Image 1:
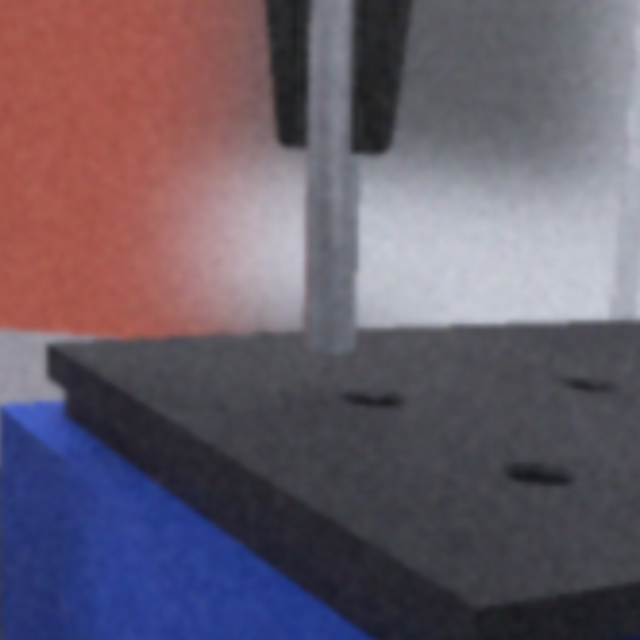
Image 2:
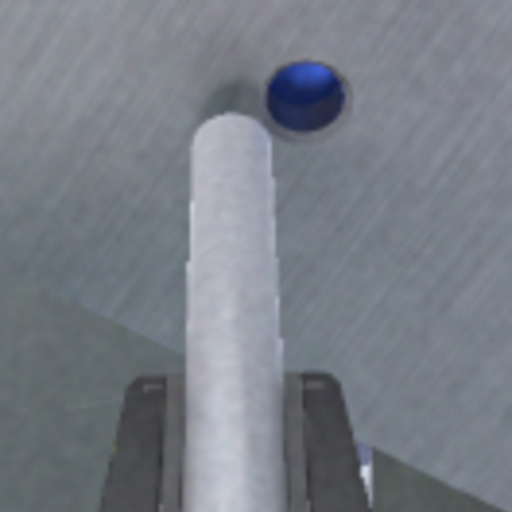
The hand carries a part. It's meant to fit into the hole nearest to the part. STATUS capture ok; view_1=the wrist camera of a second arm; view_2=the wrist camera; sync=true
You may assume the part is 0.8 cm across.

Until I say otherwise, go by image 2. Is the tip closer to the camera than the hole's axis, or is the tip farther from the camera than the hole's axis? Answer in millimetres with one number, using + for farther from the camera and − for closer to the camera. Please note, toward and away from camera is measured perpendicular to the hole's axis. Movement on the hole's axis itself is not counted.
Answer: 0
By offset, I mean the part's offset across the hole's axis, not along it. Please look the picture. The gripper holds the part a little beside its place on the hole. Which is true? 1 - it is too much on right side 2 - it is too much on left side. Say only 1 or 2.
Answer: 2
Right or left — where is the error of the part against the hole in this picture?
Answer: Left
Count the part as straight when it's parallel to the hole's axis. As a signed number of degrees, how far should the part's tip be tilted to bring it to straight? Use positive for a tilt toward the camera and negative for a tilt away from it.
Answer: -5°
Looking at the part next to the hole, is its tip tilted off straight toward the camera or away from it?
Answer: Its tip is tilted off toward the camera.
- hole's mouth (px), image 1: (373, 398)
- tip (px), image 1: (329, 347)
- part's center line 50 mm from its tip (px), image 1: (337, 16)
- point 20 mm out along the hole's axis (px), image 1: (383, 267)
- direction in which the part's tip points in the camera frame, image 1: [-0.04, 0.94, 0.35]
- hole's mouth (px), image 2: (305, 103)
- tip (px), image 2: (231, 146)
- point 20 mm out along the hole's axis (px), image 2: (317, 222)
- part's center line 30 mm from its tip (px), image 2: (233, 388)
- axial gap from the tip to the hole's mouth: 7 mm
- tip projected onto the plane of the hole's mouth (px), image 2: (231, 108)
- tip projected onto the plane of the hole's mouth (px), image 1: (326, 390)
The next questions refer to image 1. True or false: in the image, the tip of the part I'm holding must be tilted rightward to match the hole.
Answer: False
